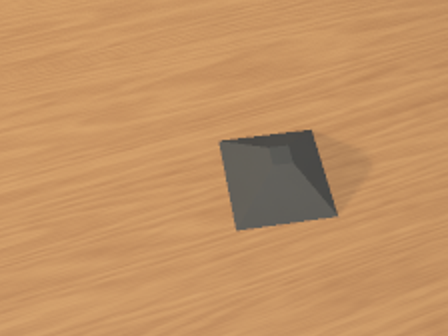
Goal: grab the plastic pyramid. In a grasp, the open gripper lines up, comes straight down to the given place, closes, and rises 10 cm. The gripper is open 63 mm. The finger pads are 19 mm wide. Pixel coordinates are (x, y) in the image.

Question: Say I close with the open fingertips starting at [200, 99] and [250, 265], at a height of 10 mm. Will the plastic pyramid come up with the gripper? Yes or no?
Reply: No
